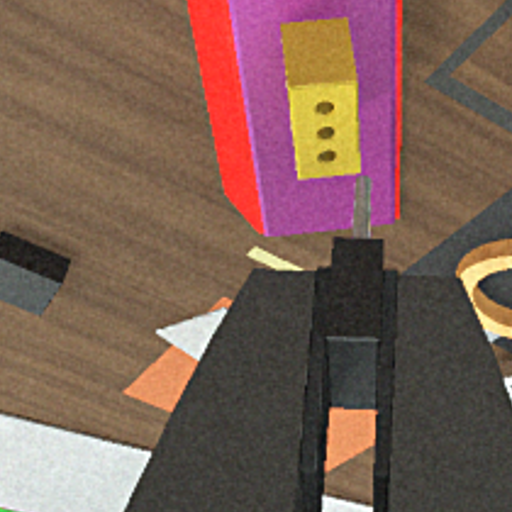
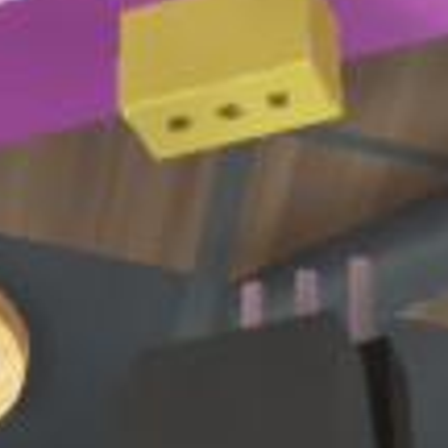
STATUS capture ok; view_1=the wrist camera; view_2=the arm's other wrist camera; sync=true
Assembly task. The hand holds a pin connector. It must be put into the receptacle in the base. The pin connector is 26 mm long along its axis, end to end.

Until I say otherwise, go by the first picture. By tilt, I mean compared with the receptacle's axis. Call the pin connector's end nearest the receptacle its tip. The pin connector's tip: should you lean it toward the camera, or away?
toward

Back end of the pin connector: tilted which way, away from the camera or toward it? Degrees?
Toward the camera, 2°

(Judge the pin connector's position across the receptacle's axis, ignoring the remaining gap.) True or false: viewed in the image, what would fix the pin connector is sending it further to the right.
False

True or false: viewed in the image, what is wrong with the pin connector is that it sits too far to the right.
True

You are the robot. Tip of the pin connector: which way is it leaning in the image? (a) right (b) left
a

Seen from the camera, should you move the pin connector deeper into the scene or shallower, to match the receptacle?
Deeper

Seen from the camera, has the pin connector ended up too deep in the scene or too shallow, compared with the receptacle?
Too shallow

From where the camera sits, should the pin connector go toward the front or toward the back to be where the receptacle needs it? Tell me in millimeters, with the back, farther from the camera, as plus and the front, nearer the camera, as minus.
+5.7 mm
